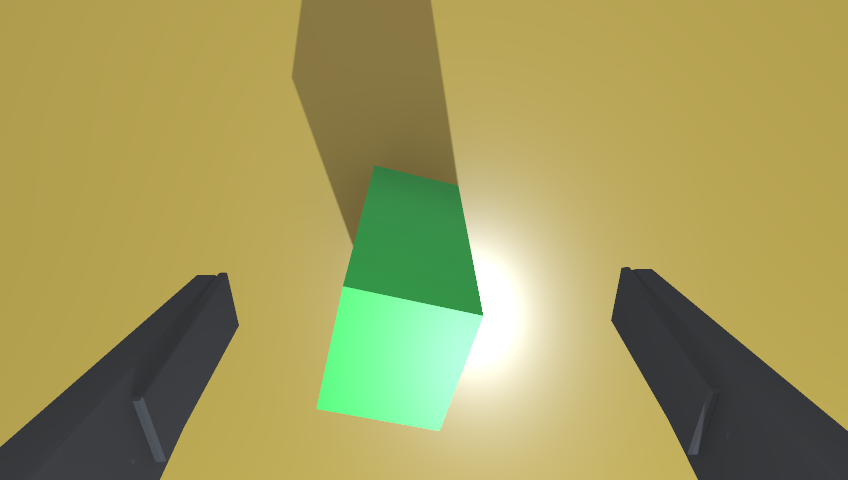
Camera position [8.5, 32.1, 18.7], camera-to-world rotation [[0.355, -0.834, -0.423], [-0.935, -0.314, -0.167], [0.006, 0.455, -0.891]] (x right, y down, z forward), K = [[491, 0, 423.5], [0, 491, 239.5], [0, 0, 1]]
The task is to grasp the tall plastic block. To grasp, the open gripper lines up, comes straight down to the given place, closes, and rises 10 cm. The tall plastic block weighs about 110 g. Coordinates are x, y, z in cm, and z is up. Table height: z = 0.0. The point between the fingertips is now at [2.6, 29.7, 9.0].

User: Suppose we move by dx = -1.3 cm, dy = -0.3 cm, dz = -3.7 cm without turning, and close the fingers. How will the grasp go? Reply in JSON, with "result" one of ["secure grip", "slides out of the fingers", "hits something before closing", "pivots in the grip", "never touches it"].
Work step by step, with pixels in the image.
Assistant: Open fingertips: [274, 268] and [559, 264]
Their height above the table: 5.4 cm
Way in: clear.
The fingers overlap it by 3.5 cm from their tips.
Width at the pads: 3.9 cm
Once gripped, the pads press on it about 5° from head-on.
Weight: about 110 g
Center of mass: [401, 275], 0.9 cm horizontally from the middle of where it's gripped
The pads can hold that.
Answer: {"result": "secure grip"}
